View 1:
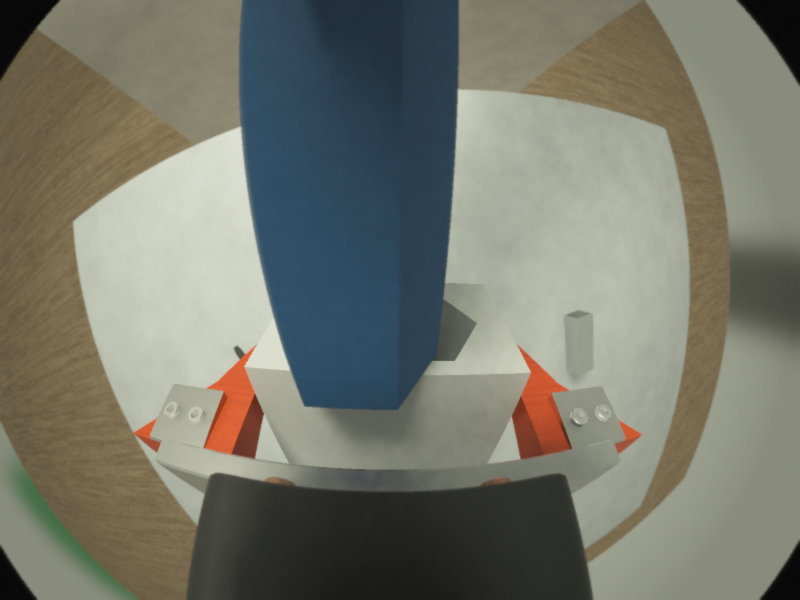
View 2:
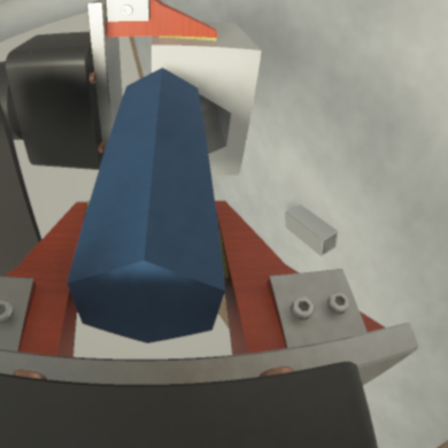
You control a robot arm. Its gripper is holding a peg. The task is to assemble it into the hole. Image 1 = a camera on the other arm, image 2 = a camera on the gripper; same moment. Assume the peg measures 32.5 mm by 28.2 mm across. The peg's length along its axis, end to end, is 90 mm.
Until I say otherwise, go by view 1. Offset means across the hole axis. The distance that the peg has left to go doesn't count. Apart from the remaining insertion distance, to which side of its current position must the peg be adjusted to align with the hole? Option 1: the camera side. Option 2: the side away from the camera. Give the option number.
2

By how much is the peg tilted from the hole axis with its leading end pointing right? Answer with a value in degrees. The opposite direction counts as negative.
1

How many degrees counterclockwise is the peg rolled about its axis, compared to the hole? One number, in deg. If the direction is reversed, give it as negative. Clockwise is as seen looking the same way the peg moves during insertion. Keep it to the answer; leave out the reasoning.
0

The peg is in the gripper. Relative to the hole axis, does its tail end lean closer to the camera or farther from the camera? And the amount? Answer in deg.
2° closer

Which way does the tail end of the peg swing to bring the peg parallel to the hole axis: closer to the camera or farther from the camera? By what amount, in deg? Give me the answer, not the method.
2° farther
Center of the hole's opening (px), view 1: (412, 322)
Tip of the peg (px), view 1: (357, 354)
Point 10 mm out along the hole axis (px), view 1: (414, 286)
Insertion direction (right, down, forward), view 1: [-0.03, 0.85, 0.53]
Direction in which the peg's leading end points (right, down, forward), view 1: [-0.01, 0.83, 0.56]
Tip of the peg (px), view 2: (161, 105)
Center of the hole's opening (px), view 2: (195, 129)
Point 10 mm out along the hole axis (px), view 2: (197, 141)
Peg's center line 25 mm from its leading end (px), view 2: (159, 136)
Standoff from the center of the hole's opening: 2 mm
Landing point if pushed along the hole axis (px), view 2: (161, 103)
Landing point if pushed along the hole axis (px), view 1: (358, 359)

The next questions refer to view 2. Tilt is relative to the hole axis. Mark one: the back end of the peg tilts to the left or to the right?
left
